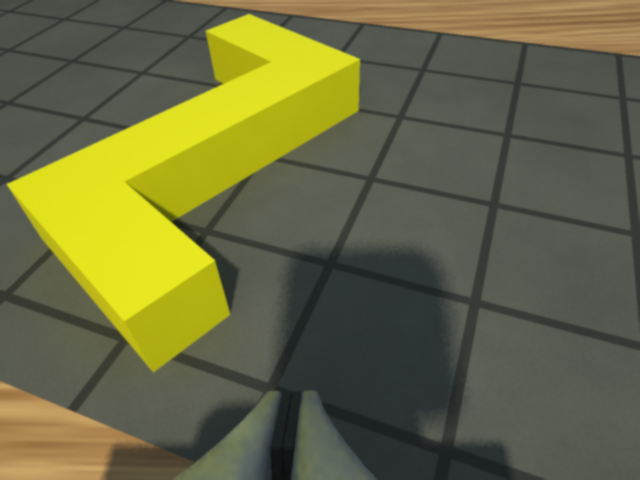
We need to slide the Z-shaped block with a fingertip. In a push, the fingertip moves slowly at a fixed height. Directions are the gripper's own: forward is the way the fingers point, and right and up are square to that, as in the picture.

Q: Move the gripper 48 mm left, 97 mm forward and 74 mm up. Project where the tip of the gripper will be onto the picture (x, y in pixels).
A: (189, 119)

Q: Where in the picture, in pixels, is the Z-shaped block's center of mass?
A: (215, 140)

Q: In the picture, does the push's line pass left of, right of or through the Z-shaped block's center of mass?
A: Left of it

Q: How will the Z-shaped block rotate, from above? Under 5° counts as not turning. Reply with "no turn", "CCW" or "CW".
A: CW
